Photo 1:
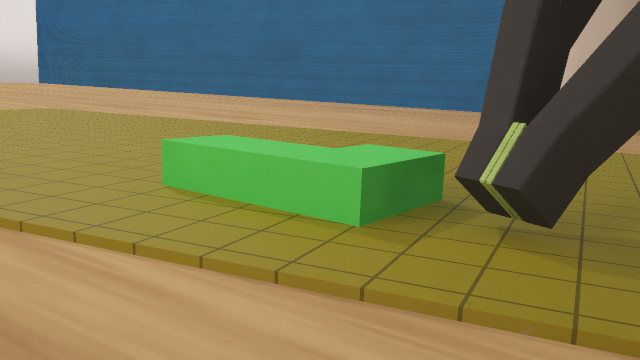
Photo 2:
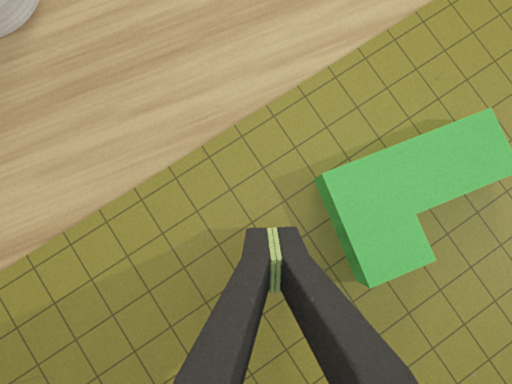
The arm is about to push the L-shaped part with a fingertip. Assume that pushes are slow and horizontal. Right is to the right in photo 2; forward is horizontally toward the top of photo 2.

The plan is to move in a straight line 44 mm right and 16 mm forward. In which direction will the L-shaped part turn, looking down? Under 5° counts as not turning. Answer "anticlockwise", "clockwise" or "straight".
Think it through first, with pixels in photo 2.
The push goes from [271, 244] to [378, 203].
In photo 2, it goes mostly right.
The center of mass is at [407, 189].
The push's line passes through the center of mass.
Pushing right, through the center of mass, slides it with almost no turn.
Answer: straight

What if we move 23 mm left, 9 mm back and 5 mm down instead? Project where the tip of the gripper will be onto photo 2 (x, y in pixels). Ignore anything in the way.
[214, 266]
